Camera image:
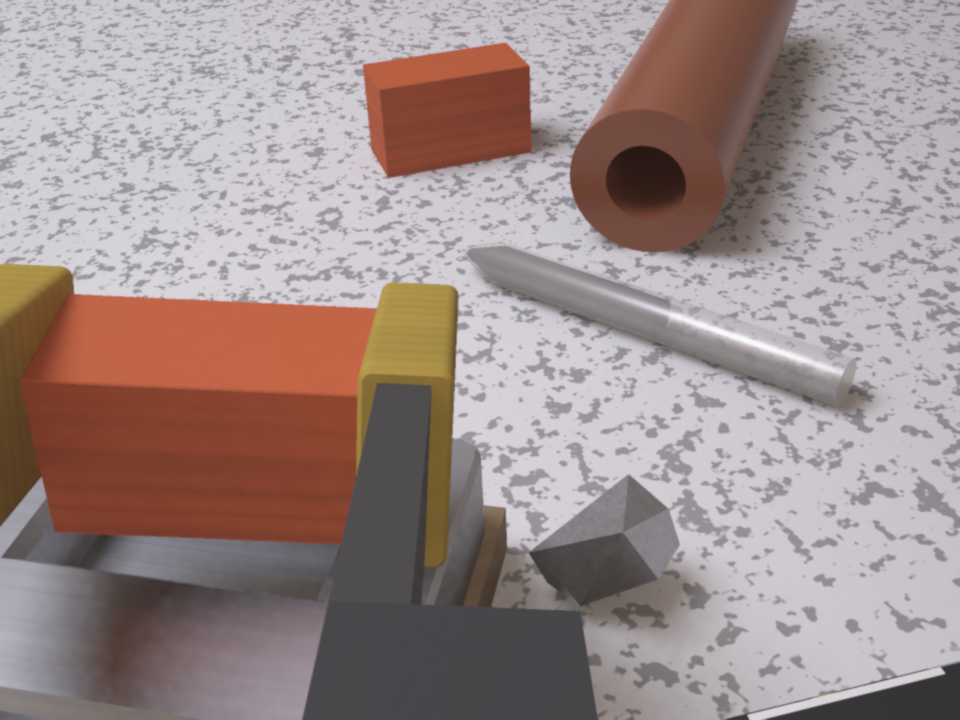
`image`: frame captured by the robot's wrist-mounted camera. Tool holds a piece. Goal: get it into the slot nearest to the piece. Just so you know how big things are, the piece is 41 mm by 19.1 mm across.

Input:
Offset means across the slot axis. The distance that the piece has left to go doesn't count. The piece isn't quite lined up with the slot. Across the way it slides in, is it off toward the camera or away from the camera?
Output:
toward

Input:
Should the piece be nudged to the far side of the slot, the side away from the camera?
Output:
Yes

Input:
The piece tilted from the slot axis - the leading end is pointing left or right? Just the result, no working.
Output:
left

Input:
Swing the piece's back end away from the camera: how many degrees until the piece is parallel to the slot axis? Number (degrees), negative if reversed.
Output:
2.3

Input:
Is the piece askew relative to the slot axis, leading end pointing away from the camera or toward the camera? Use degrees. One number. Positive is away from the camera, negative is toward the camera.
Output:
2.3

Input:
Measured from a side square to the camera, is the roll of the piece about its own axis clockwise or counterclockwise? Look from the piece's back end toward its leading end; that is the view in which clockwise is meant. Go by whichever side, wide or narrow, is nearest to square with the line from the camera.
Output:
clockwise

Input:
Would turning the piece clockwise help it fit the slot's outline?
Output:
Yes.

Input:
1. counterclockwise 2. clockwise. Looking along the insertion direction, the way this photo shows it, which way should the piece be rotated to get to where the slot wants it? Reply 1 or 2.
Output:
2

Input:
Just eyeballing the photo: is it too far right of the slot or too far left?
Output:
It's too far right.

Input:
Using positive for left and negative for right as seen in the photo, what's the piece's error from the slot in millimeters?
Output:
-4.7 mm
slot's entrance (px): (196, 515)
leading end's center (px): (225, 490)
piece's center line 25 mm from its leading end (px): (209, 343)
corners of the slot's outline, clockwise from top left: (94, 451), (362, 483), (314, 590), (21, 549)
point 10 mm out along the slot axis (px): (183, 462)
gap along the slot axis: 7.6 mm
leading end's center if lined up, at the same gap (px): (186, 475)
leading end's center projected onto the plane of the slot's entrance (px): (234, 530)
